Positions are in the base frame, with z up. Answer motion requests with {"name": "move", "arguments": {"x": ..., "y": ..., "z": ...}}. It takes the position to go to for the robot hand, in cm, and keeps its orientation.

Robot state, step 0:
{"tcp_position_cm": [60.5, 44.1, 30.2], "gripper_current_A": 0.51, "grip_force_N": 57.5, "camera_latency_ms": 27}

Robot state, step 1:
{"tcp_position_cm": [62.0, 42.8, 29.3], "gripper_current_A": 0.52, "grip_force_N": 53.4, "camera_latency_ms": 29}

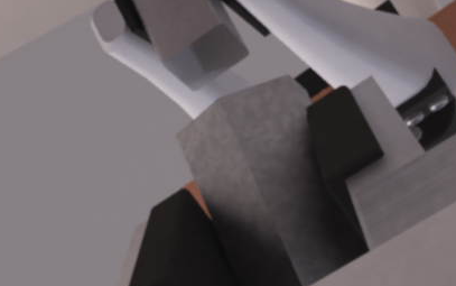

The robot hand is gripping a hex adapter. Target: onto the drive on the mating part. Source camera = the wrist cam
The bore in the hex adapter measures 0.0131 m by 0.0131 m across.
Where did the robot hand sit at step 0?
[60.5, 44.1, 30.2]
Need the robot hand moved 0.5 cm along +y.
{"name": "move", "arguments": {"x": 62.0, "y": 43.3, "z": 29.3}}
